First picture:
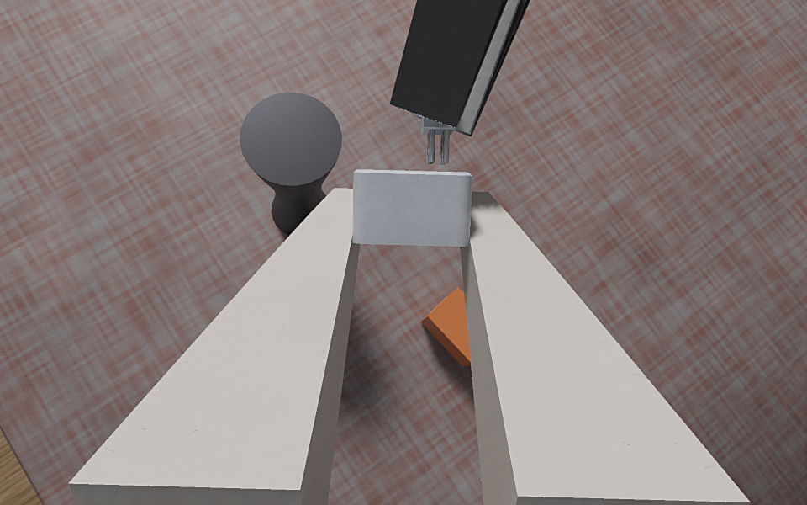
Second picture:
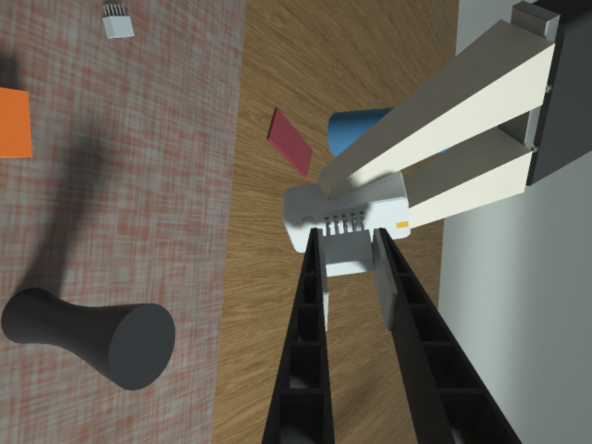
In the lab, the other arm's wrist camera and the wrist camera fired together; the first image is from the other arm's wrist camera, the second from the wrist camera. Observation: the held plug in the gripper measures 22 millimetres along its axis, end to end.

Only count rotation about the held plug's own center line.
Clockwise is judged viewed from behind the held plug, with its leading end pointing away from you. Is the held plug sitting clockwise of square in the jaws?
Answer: No

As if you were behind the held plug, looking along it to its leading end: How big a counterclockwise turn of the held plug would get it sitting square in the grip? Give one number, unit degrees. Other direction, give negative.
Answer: -14

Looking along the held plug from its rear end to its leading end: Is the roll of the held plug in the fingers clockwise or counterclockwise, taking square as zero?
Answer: Counterclockwise
